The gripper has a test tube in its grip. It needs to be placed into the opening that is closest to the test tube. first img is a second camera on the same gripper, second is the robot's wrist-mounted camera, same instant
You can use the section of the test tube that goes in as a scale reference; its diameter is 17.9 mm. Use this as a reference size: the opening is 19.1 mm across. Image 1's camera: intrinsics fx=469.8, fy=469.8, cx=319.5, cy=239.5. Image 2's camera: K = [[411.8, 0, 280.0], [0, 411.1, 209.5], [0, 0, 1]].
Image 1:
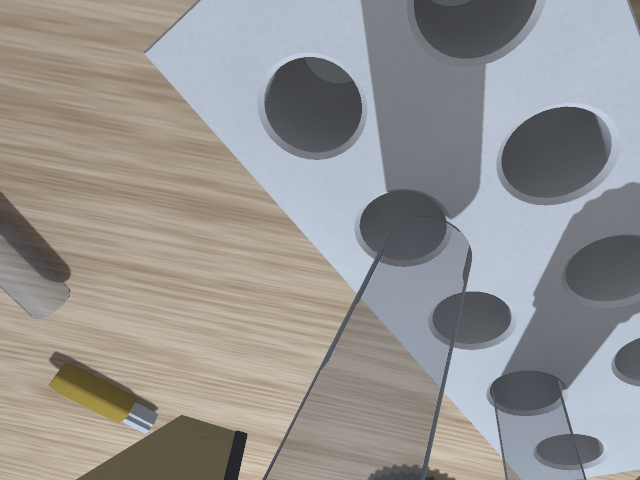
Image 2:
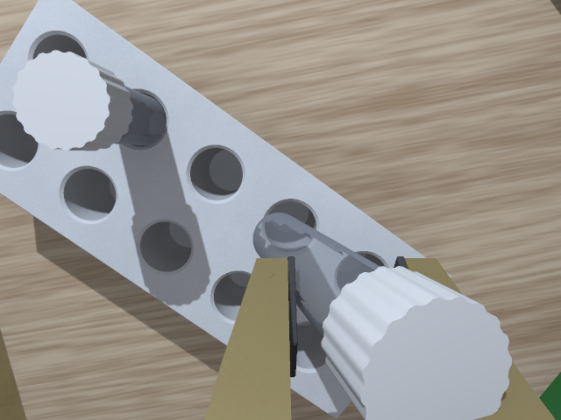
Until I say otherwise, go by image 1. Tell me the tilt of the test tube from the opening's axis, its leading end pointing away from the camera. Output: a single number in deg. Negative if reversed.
6

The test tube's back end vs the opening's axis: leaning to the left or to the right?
left
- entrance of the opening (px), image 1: [402, 230]
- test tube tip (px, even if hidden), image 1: [427, 251]
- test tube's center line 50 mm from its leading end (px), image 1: [350, 466]
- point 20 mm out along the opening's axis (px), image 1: [400, 293]
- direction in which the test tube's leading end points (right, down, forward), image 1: [0.37, -0.52, 0.77]
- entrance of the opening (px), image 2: [290, 227]
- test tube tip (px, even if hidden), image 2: [277, 237]
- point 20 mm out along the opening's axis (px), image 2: [292, 238]
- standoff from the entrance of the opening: 7.4 mm
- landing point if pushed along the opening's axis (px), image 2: [277, 233]
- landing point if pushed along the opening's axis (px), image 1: [426, 230]
